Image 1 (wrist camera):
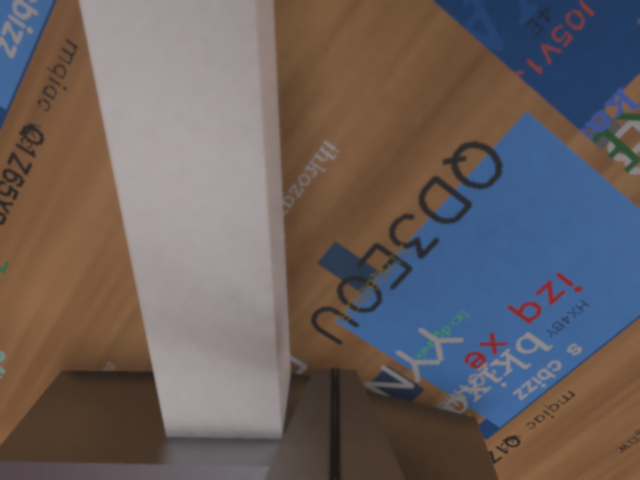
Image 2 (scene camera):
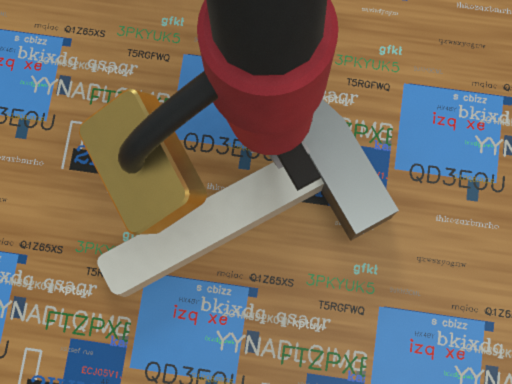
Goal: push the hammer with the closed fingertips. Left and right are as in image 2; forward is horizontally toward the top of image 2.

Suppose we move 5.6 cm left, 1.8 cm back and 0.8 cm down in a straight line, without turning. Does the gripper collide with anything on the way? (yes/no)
no
